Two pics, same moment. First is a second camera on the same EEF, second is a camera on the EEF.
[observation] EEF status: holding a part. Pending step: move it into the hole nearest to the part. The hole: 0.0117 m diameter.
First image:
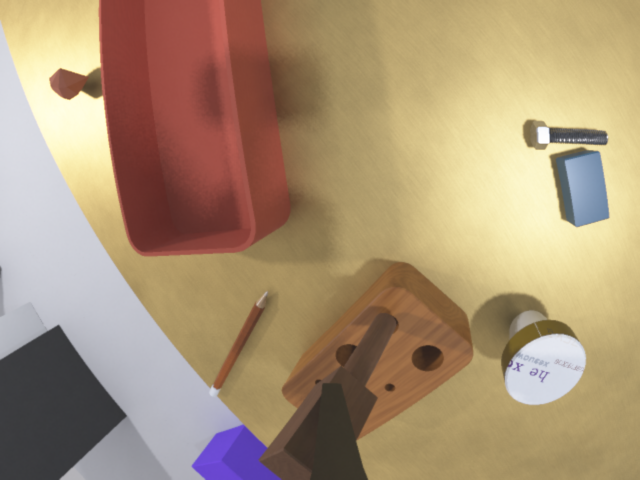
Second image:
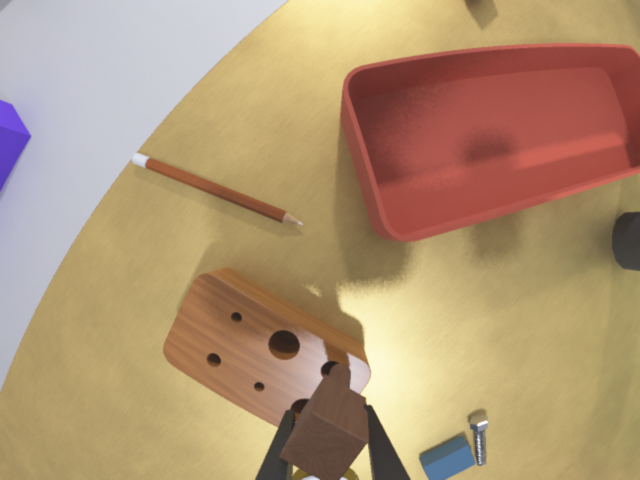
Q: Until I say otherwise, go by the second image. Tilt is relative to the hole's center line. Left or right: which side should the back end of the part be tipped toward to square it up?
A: Right
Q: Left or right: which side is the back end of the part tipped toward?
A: Left
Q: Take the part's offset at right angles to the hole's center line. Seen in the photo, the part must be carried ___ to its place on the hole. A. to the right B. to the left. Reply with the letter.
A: B
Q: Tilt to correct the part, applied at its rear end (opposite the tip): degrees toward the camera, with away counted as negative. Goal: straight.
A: -8.8°
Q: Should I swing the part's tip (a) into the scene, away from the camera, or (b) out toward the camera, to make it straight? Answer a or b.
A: b
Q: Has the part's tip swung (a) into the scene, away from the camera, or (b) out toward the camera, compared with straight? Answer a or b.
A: a
